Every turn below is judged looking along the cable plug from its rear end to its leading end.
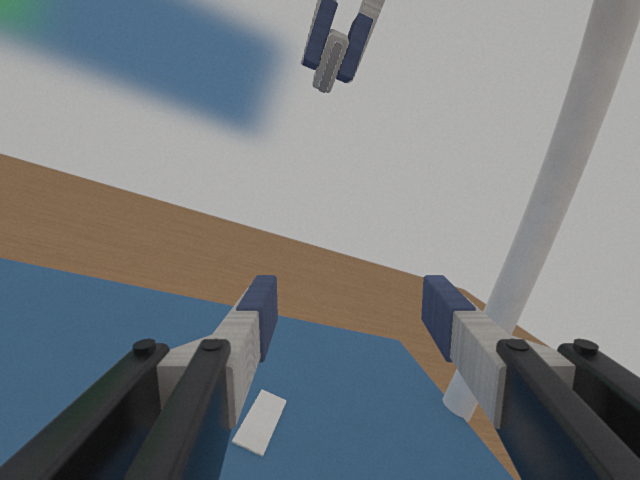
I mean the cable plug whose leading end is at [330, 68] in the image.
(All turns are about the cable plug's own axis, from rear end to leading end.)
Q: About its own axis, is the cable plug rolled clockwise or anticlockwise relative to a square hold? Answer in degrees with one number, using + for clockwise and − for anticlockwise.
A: 0
